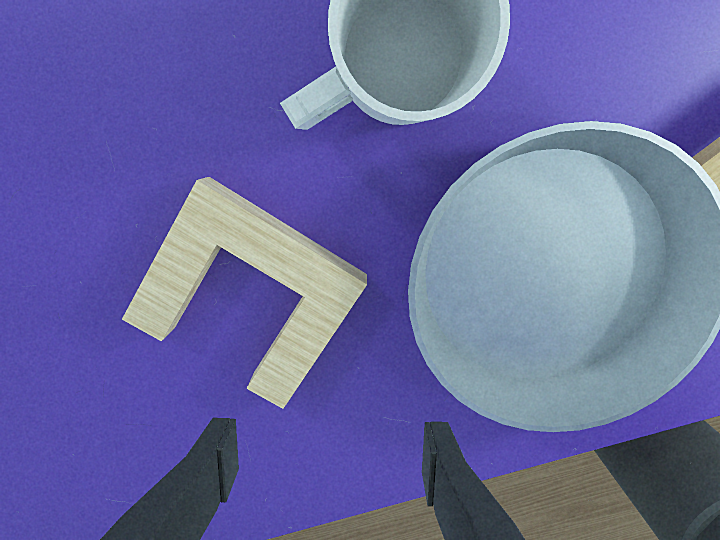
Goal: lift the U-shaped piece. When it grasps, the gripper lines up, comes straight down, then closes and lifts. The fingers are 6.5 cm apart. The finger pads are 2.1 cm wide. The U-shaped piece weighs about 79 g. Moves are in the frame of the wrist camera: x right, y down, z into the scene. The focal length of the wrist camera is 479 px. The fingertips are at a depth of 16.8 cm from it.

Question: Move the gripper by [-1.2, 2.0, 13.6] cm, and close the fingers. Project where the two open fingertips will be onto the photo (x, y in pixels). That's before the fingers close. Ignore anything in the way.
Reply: [274, 396] and [376, 398]

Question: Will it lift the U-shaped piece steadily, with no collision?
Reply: No
